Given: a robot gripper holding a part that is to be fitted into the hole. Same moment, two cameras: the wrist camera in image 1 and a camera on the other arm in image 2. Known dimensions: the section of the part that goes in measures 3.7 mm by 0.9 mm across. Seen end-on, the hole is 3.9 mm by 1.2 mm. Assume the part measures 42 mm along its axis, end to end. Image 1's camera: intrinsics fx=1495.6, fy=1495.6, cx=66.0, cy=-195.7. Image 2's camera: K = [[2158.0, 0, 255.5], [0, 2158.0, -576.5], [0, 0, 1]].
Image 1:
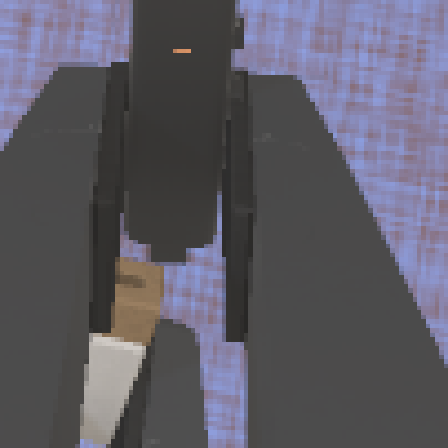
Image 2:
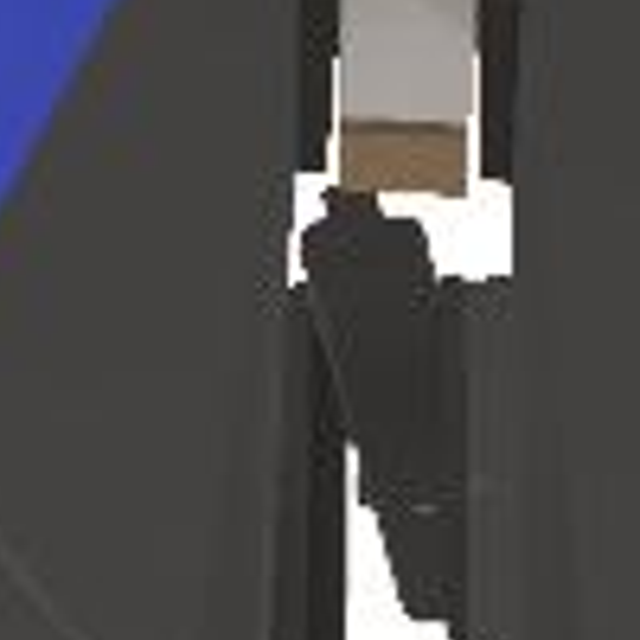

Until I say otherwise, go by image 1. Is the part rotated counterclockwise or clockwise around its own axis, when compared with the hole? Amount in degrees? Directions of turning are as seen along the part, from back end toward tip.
Hard to tell from this view: somewhere between 9.0° clockwise and 22.0° counterclockwise. I'd look again from closer, or from another side.
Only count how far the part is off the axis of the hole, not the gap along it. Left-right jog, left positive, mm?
3 mm
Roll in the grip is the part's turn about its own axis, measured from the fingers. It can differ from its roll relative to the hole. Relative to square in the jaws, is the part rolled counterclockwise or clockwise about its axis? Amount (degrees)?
Unclear from this view: probably between 14.0° clockwise and 17.0° counterclockwise. A closer look or another angle would help.
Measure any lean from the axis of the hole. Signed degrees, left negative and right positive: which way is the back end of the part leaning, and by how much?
-10.5°
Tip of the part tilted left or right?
Right
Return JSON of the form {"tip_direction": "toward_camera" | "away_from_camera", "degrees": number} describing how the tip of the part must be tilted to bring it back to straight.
{"tip_direction": "toward_camera", "degrees": 3.8}
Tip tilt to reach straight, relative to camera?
3.8° toward the camera.
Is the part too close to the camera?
No.
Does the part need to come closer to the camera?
Yes.
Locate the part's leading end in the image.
(168, 259)
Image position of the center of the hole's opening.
(123, 277)
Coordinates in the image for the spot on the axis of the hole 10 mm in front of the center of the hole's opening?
(147, 208)
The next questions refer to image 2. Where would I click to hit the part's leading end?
(348, 190)
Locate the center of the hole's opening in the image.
(404, 165)
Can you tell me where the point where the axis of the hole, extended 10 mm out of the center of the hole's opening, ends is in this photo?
(400, 270)
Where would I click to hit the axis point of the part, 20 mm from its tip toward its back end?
(403, 396)
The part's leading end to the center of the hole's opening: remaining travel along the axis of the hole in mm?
3 mm
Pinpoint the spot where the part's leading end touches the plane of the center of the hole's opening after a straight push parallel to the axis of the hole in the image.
(348, 155)
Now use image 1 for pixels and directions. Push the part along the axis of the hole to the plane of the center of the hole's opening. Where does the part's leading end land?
(159, 281)
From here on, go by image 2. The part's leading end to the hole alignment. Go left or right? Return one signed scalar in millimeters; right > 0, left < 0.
+3
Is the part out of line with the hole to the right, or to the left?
left
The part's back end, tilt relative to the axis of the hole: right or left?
Right
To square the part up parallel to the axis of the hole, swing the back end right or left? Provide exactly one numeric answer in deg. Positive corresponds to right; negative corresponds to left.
-11.0
